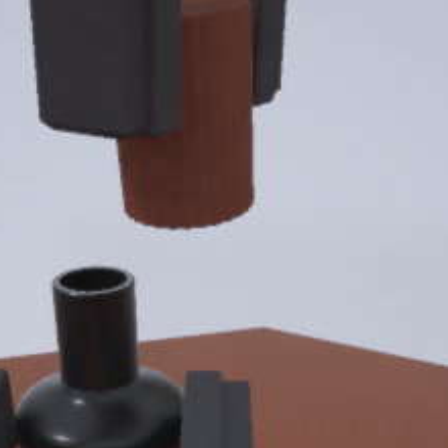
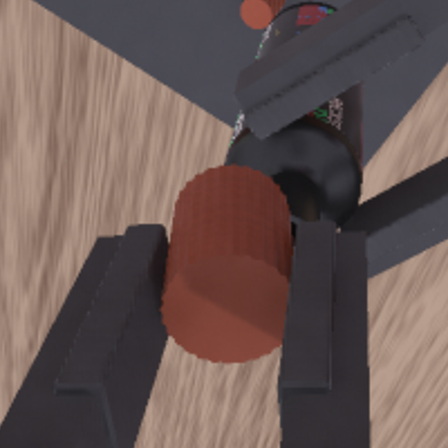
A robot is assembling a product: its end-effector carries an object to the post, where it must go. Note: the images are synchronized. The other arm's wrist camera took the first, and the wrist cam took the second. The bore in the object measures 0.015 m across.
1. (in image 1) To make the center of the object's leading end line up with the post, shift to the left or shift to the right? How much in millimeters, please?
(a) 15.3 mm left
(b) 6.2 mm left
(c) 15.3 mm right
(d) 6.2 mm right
a

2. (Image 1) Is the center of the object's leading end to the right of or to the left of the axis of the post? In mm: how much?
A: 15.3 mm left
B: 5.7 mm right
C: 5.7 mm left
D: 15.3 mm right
D

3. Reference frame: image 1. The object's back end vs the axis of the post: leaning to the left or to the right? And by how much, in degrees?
left, 4°

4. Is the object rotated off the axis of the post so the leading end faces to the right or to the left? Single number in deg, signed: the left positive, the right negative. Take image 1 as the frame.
-4

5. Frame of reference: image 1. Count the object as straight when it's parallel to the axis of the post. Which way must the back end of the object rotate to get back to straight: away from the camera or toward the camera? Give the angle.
Away from the camera, 6°

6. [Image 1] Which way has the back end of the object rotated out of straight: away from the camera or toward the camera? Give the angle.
Toward the camera, 6°

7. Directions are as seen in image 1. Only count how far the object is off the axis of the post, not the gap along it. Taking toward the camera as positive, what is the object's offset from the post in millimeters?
3.1 mm
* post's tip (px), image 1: (93, 279)
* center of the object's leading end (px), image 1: (188, 203)
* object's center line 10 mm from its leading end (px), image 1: (184, 136)
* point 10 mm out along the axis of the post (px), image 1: (88, 218)
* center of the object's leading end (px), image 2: (232, 216)
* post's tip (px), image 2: (282, 244)
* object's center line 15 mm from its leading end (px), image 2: (231, 265)
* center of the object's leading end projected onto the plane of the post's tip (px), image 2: (241, 180)
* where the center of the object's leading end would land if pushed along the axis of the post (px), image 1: (189, 282)

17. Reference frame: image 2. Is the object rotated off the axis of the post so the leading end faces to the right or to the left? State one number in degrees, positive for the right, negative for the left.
-7
